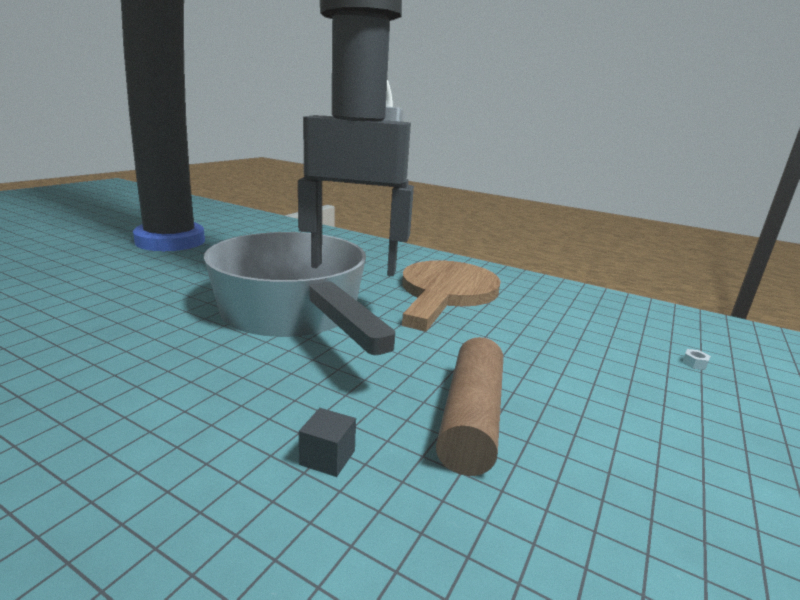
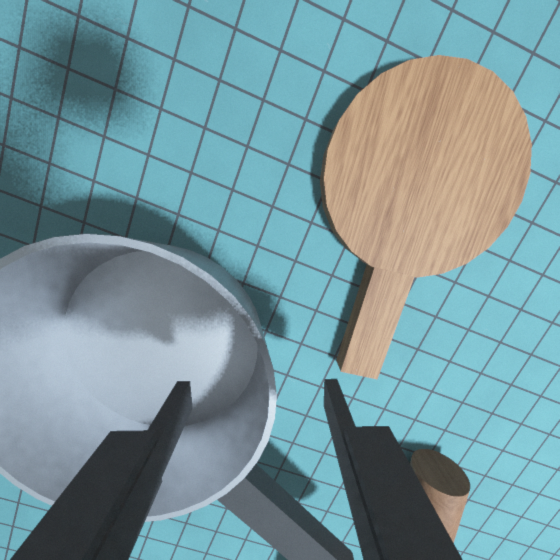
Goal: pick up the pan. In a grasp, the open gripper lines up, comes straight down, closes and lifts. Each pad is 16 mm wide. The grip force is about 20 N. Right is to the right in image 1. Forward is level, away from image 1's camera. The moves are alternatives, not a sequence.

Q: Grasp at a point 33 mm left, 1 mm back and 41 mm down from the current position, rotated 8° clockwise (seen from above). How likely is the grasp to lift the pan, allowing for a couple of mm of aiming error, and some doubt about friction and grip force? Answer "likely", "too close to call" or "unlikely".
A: unlikely

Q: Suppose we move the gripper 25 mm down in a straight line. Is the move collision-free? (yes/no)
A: yes

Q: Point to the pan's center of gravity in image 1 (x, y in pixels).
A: (291, 289)

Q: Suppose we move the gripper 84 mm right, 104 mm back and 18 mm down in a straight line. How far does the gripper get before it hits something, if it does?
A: About 39 mm

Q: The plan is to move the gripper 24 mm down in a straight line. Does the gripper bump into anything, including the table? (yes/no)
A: no

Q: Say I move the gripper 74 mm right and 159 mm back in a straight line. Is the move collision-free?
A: No.

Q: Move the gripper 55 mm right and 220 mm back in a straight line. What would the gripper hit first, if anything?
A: The pan
